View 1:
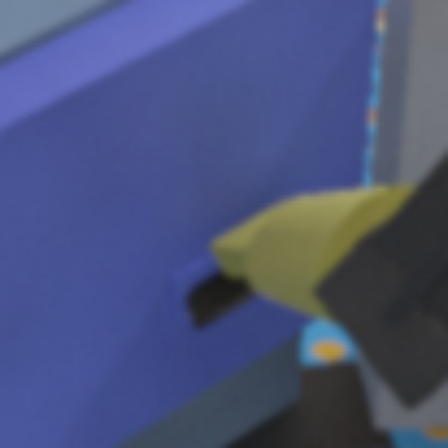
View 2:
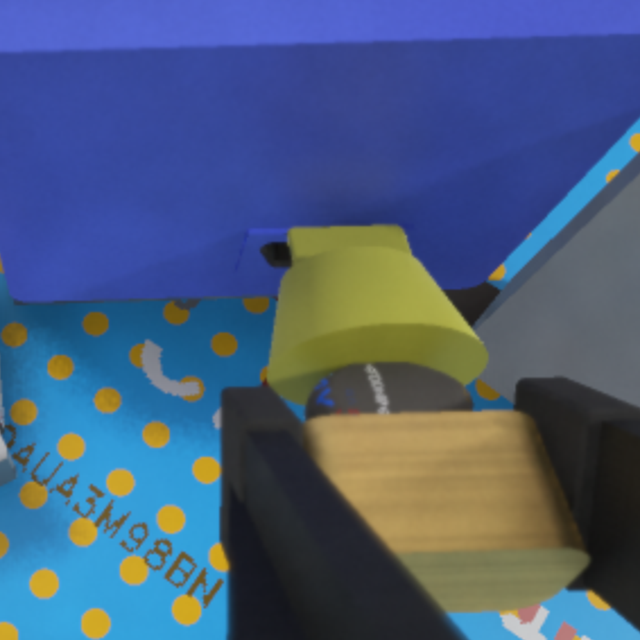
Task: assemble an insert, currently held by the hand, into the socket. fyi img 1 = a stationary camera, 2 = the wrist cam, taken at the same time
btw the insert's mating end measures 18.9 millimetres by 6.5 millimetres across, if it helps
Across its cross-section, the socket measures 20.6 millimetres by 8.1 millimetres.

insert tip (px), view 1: x=248, y=241
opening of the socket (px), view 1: x=229, y=288
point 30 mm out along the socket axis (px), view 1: x=377, y=360
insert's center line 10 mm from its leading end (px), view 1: x=296, y=247
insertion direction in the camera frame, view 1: [-0.81, -0.34, 0.48]
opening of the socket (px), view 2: x=320, y=254
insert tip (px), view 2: x=340, y=240
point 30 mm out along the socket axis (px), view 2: x=341, y=415
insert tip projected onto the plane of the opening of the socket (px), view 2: x=338, y=226
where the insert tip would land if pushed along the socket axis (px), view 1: x=236, y=235
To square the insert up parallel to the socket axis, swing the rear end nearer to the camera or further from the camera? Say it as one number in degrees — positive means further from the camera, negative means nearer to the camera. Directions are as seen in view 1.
11
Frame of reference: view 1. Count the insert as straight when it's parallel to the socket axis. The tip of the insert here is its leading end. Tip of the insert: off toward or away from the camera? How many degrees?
Away, 11°
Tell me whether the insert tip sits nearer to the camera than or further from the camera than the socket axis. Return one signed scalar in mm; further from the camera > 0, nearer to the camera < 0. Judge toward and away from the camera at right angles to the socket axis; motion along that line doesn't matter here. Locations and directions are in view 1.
-5.4
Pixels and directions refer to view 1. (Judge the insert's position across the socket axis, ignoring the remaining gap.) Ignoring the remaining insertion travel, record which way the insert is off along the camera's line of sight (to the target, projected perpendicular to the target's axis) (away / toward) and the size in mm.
Toward, 5.4 mm
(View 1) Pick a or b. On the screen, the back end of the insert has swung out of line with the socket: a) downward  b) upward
b
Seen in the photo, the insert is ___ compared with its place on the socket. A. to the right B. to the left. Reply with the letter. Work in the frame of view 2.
A
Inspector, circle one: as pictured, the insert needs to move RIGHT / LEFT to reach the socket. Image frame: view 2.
Left
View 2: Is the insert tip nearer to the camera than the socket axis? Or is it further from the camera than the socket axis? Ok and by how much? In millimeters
9.0 mm nearer
